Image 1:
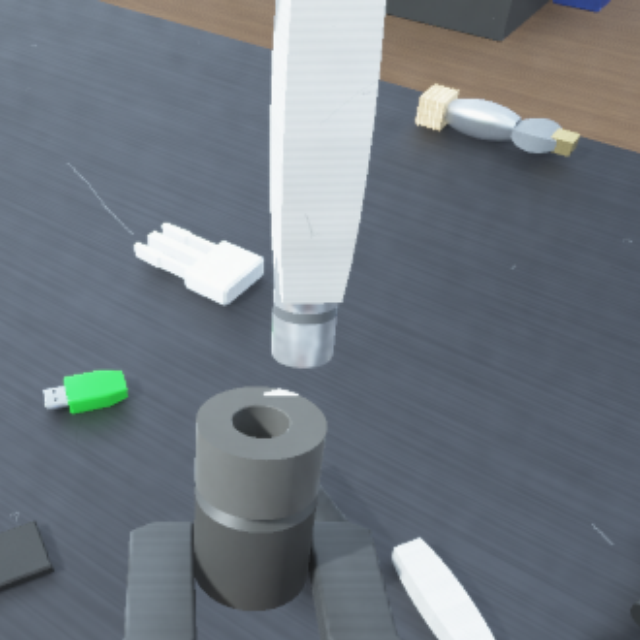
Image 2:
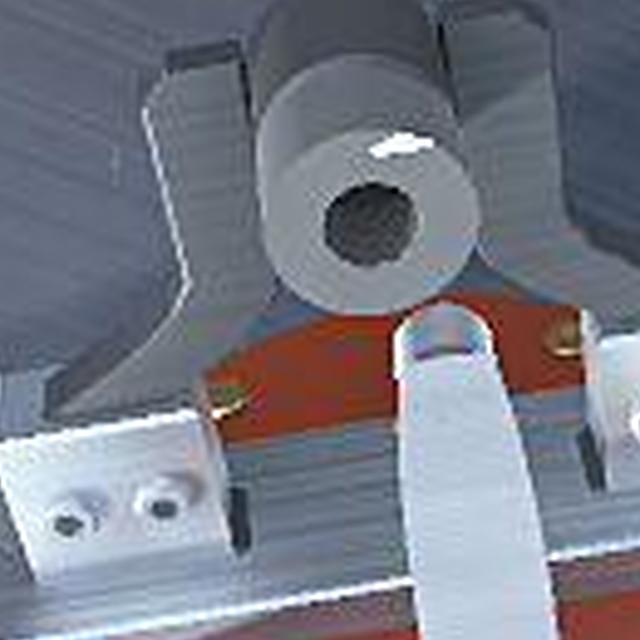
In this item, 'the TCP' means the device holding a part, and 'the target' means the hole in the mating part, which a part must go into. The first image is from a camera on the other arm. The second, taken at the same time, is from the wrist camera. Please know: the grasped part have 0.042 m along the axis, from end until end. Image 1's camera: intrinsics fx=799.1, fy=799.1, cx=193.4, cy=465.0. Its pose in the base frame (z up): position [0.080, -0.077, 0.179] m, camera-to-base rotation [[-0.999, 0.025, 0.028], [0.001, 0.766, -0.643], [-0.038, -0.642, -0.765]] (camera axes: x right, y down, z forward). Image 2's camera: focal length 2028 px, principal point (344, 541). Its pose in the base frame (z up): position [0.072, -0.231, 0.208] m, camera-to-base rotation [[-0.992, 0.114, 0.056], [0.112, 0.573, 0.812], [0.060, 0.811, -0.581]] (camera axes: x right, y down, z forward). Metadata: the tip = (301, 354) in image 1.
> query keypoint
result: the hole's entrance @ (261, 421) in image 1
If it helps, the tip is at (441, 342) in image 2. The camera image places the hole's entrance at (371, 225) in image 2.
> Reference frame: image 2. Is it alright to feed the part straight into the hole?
Not yet. Shift the part 0.0030 m left and 0.0030 m towards the camera. Then guide it straight in.
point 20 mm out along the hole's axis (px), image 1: (274, 241)
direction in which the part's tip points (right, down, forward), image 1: [0.01, 0.81, 0.58]
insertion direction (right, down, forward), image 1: [-0.01, 0.80, 0.60]
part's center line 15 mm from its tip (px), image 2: (465, 492)
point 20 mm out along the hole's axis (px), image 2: (403, 413)
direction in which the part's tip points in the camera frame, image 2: [-0.05, -0.64, 0.77]
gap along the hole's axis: 0.0098 m
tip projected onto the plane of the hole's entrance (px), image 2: (424, 255)
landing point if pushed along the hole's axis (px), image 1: (293, 436)
